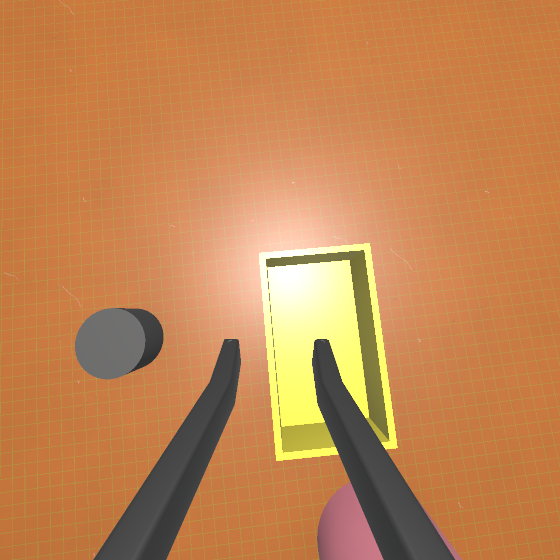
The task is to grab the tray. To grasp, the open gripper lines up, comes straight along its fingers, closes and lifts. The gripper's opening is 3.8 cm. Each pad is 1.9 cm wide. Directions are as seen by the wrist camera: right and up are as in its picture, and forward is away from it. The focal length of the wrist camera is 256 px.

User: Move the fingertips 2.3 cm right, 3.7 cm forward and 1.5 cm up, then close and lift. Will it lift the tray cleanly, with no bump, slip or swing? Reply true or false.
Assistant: false

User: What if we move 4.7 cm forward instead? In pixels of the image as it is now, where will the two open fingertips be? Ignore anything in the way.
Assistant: (250, 333) and (304, 333)

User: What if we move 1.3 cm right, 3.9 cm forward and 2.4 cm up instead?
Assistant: (268, 300) and (324, 300)

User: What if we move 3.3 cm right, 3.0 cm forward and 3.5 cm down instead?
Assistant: (299, 392) and (358, 393)

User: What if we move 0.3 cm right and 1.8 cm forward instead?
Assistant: (250, 343) and (314, 343)
